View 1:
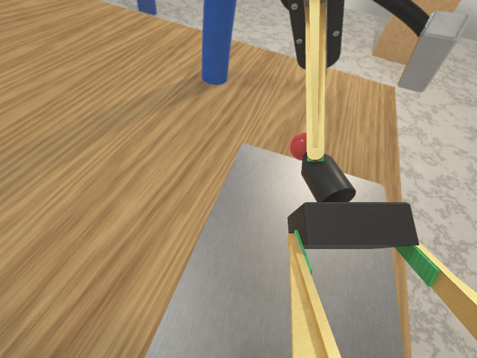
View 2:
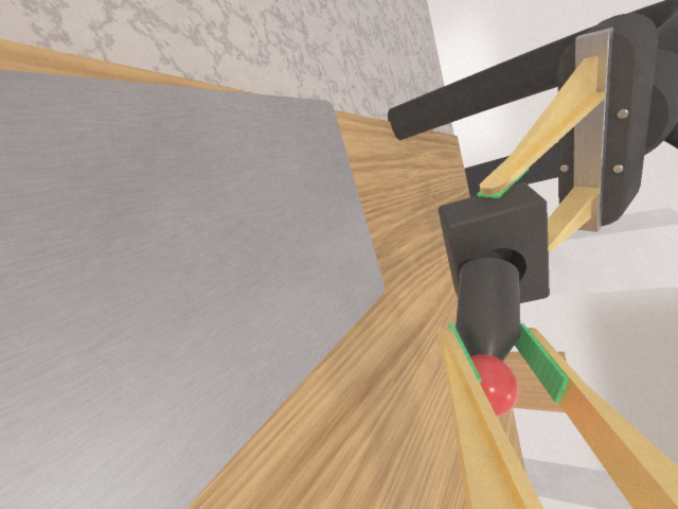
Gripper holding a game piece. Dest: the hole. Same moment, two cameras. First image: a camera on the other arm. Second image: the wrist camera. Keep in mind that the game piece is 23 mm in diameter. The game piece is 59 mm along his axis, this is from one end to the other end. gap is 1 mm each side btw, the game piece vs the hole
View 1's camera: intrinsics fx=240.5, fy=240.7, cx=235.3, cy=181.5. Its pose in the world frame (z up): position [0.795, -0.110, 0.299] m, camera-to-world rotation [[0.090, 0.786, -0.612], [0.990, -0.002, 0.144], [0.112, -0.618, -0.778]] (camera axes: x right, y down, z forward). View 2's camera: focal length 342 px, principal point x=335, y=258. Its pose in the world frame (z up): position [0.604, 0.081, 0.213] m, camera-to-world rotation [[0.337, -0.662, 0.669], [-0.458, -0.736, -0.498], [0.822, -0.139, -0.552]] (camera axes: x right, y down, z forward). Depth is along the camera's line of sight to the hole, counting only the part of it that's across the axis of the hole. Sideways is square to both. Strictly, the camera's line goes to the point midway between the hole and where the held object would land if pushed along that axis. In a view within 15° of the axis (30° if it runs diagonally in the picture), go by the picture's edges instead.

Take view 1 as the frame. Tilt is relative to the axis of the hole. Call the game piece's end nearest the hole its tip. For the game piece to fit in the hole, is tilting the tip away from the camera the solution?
Yes
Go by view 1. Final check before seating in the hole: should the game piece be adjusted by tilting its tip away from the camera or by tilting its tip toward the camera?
It should be adjusted by tilting its tip 13° away from the camera.
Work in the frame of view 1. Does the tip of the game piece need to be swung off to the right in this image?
No.
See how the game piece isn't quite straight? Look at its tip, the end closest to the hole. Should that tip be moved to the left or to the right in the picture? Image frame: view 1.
Left
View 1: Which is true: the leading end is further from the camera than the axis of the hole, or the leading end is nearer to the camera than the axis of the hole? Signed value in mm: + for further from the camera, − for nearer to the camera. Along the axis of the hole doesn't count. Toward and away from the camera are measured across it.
7.3
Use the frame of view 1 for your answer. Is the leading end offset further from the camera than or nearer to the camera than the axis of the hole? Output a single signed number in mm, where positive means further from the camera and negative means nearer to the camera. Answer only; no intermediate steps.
7.3
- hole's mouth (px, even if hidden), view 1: x=333, y=210
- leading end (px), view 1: x=338, y=200
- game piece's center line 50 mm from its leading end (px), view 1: x=303, y=145
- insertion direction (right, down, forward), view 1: [0.00, 0.95, -0.31]
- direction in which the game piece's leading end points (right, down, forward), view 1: [0.26, 0.76, -0.60]
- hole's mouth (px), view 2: x=497, y=271
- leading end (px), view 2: x=488, y=273
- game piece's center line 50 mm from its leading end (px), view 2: x=485, y=388
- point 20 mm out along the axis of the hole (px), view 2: x=514, y=300
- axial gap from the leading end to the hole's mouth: 7.3 mm
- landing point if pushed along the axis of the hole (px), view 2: x=483, y=264
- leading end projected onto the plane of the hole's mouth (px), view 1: x=339, y=212
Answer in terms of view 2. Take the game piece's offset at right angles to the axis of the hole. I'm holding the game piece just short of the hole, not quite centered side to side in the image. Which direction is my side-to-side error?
Leftward.
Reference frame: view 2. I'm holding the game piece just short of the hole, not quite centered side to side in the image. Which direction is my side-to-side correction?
Rightward.
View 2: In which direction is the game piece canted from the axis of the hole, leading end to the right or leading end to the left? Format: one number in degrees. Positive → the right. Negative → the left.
23
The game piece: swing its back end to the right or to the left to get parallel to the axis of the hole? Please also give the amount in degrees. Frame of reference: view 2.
right, 23°
